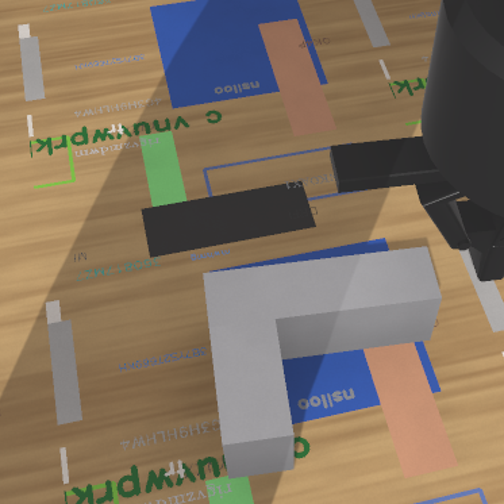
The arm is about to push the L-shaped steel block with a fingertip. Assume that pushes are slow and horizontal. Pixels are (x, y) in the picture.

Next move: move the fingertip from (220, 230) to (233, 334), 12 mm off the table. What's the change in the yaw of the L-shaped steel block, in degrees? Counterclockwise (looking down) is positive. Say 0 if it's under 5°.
21
